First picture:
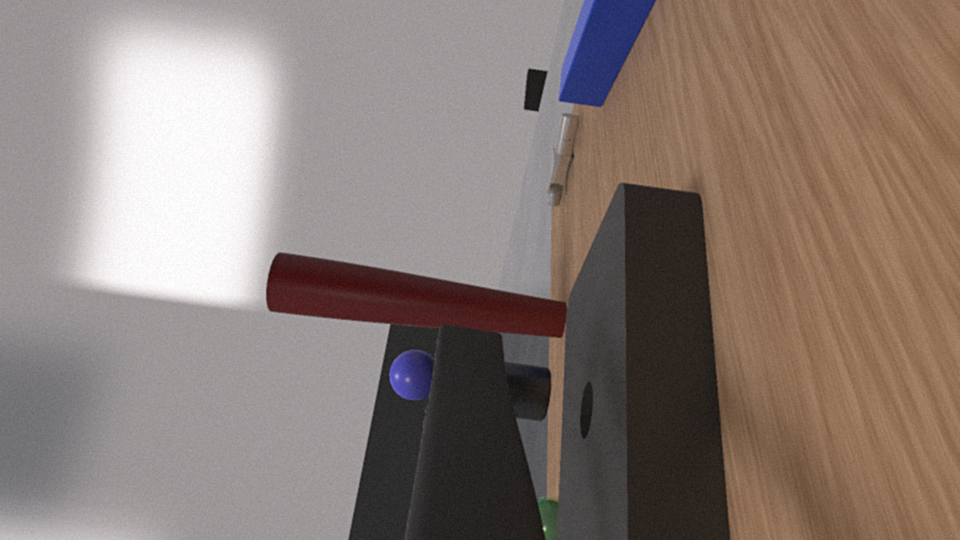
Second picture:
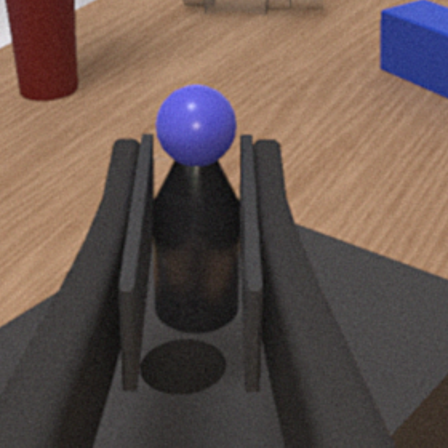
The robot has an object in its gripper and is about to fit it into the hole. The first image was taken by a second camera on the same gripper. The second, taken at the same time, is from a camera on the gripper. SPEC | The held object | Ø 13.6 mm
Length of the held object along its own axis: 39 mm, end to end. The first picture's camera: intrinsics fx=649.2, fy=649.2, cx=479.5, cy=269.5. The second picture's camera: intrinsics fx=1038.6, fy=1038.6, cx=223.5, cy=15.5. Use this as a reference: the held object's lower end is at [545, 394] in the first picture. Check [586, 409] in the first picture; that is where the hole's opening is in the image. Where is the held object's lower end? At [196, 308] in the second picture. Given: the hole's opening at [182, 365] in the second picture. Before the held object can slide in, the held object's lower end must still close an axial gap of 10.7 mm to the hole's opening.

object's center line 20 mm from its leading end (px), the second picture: [196, 200]
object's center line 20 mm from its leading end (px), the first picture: [466, 382]
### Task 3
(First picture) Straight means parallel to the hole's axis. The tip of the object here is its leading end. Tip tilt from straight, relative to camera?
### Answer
2.9° away from the camera.
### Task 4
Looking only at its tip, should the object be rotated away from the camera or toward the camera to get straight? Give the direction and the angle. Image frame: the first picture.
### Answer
Toward the camera, 2.9°
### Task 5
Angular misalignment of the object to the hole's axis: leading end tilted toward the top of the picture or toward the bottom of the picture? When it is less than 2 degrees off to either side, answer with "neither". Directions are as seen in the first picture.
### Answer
neither
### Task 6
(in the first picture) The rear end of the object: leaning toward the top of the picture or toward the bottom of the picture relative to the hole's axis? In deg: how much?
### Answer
1.2 degrees up
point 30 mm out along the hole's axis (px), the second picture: [173, 203]
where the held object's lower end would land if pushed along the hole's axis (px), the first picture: [588, 400]
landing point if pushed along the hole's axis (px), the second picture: [199, 364]
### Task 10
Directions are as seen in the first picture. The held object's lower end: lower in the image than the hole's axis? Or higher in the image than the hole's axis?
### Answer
higher
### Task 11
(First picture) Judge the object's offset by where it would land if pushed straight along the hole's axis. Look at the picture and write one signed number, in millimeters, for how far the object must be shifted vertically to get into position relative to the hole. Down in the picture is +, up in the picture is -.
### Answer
+2.4 mm
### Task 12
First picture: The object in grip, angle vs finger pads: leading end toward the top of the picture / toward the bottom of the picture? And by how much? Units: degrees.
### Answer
0.0 degrees
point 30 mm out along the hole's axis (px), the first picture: [467, 394]
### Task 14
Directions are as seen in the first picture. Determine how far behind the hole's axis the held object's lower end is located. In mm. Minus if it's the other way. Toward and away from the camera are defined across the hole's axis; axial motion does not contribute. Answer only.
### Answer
-1.3
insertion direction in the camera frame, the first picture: [0.99, 0.13, 0.02]
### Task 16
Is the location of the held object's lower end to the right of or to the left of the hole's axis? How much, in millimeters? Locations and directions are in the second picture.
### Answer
2.7 mm right
